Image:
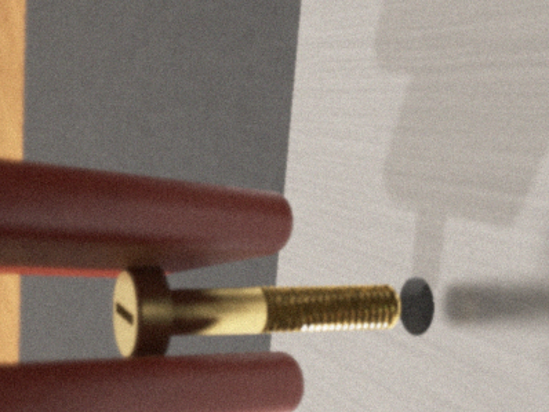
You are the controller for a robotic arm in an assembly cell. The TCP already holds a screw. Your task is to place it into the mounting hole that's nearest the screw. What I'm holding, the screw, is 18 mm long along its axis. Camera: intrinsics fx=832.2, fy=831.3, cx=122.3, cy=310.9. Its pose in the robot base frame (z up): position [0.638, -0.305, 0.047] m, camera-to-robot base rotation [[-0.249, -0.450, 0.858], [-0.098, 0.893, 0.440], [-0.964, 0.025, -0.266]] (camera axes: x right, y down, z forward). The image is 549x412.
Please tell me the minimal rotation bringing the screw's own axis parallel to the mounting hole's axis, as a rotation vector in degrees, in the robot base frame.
[0, 0, 0]

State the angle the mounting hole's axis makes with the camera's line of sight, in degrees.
55.2

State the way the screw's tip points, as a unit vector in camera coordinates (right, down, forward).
[0.96, -0.03, 0.27]

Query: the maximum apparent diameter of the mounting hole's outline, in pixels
59

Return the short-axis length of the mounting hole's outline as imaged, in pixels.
36

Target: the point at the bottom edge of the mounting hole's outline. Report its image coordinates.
[416, 335]

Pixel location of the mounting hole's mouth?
[415, 306]

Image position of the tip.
[388, 306]

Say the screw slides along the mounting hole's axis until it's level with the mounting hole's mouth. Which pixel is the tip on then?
[421, 305]

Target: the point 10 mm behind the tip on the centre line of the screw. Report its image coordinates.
[246, 310]

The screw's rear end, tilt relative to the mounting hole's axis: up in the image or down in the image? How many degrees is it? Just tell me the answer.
0.0 degrees

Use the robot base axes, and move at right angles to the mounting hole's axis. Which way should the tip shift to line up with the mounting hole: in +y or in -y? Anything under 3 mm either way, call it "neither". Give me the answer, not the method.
neither

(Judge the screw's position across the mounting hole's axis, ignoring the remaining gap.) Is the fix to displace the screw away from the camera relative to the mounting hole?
Yes

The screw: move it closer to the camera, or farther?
Farther

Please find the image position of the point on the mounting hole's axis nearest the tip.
[382, 307]

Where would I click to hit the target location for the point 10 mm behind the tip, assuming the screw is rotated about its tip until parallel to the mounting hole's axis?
[246, 310]

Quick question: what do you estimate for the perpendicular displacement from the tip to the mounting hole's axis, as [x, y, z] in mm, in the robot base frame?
[0.6, 0.3, 0.0]

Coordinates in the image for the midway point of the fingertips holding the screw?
[207, 311]
